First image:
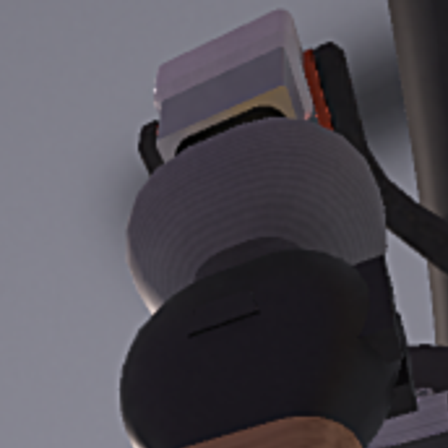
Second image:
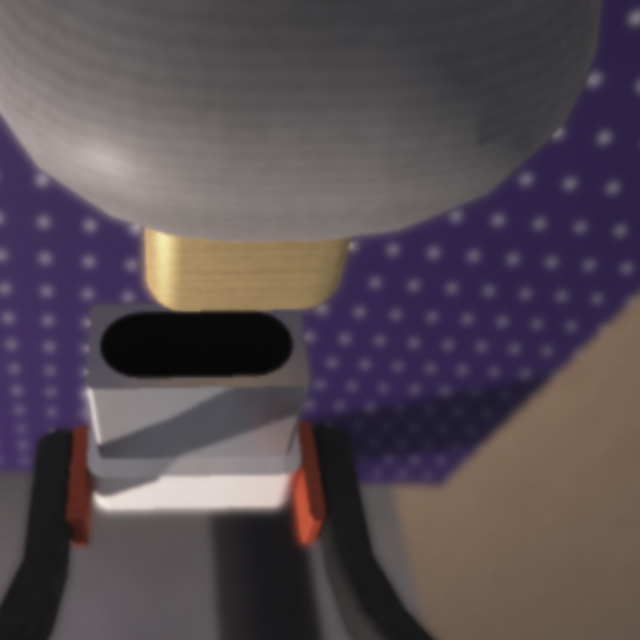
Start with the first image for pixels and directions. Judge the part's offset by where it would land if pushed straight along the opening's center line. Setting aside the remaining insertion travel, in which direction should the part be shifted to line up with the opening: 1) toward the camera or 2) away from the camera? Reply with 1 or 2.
2
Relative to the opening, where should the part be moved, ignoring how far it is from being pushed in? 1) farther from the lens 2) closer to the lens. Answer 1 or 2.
1
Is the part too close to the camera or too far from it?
Too close
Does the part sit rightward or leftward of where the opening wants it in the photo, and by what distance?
Rightward, 3.7 mm
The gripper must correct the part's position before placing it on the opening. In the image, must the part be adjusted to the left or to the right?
To the left
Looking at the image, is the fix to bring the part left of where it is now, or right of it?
The fix is to bring it left.
